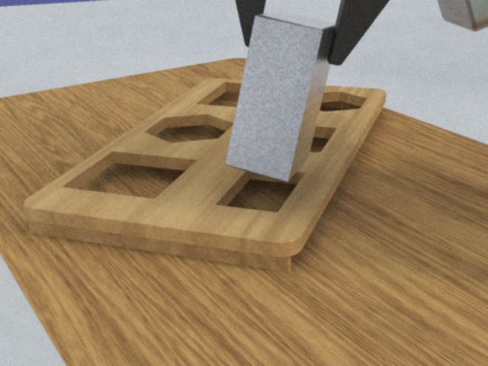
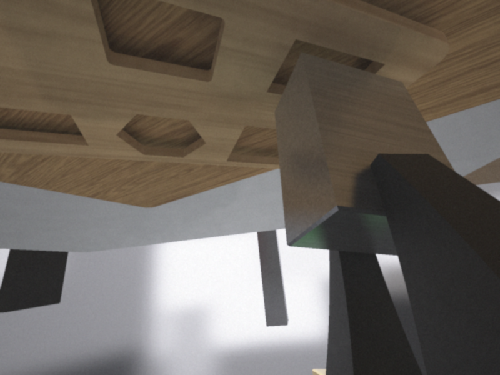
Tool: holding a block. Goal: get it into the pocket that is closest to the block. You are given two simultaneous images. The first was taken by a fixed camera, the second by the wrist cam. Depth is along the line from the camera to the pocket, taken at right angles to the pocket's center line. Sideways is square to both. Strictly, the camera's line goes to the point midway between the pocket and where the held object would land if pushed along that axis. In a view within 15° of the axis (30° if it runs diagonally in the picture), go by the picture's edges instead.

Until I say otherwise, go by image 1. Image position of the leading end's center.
[269, 162]
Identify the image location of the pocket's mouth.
[262, 187]
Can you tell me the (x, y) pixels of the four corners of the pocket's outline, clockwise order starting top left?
[249, 166], [305, 172], [277, 212], [215, 204]
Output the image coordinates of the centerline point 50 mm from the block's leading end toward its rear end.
[293, 51]
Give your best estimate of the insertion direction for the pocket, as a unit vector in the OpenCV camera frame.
[0.03, 0.92, 0.39]
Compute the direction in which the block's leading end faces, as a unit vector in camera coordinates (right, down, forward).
[-0.20, 0.93, 0.31]
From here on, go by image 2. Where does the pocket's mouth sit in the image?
[323, 78]
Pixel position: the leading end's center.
[334, 96]
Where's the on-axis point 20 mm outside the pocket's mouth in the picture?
[332, 114]
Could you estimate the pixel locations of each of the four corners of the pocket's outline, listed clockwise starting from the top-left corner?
[295, 39], [385, 64], [342, 105], [266, 92]
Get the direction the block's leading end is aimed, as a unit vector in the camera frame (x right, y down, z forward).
[0.00, -0.85, 0.53]
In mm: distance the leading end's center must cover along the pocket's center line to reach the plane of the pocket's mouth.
13.0 mm
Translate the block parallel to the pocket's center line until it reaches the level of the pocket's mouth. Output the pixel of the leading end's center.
[328, 73]
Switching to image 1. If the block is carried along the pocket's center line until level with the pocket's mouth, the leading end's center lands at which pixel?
[269, 188]
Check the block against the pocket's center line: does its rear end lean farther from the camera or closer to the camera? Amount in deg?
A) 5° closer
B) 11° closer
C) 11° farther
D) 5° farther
D
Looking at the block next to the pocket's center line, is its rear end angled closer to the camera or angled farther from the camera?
farther
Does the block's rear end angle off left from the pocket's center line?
no
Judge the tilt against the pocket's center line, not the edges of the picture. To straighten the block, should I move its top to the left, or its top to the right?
Top to the left
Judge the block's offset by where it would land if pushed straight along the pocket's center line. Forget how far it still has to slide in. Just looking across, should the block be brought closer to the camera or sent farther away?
farther away
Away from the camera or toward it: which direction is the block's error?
Toward the camera.
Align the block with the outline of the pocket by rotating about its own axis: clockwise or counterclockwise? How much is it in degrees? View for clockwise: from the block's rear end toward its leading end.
clockwise, 3°
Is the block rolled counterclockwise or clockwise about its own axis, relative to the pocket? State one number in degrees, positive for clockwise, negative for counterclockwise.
-3
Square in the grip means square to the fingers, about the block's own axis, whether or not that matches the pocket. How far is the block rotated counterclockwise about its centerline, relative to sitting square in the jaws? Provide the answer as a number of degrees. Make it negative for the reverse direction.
-14
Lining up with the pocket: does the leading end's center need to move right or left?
left
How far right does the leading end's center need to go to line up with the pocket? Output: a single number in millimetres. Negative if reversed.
-3.1
